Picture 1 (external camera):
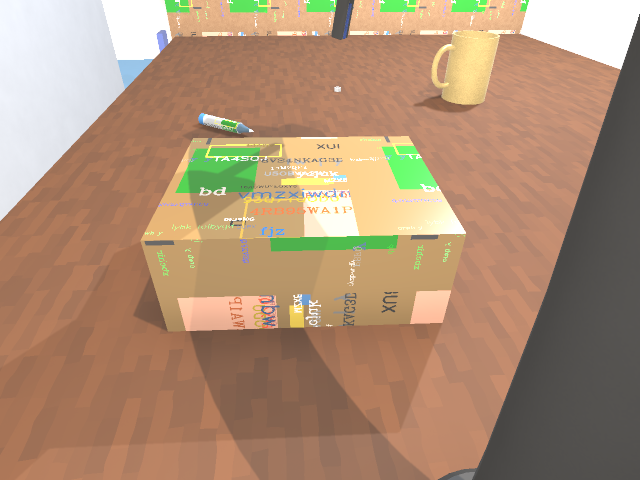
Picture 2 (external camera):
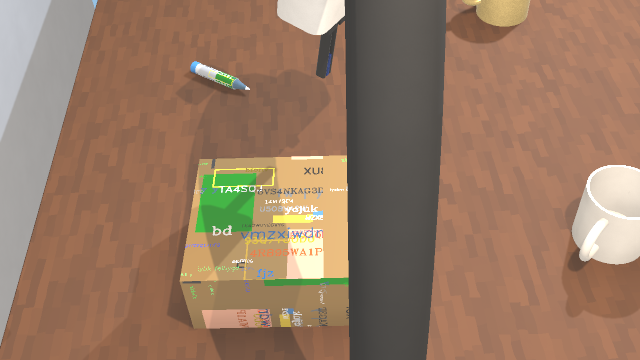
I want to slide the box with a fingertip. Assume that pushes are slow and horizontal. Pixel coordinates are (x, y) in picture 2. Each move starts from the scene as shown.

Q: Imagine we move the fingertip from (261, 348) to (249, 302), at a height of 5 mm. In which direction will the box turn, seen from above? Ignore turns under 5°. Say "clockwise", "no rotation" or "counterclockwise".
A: clockwise

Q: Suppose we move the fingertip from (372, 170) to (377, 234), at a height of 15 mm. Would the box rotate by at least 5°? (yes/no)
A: yes
